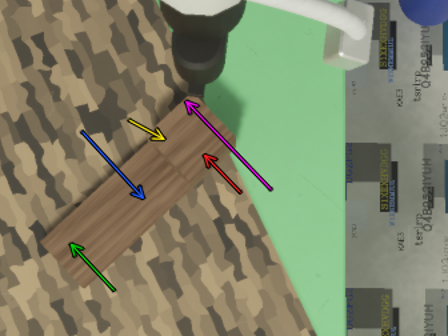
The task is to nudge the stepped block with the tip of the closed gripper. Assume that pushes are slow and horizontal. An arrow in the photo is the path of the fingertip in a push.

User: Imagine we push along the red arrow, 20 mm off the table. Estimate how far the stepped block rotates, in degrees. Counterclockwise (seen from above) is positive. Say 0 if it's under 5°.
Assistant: 12
